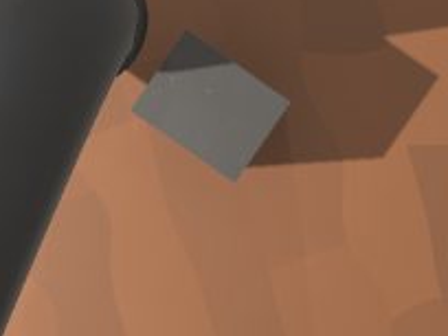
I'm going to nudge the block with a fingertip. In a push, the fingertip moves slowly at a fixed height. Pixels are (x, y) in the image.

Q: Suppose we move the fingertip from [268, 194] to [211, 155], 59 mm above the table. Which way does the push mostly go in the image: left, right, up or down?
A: left

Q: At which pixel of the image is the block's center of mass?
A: [210, 102]

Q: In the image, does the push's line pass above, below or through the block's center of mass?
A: Below it

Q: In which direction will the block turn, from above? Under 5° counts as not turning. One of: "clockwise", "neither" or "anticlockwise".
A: clockwise
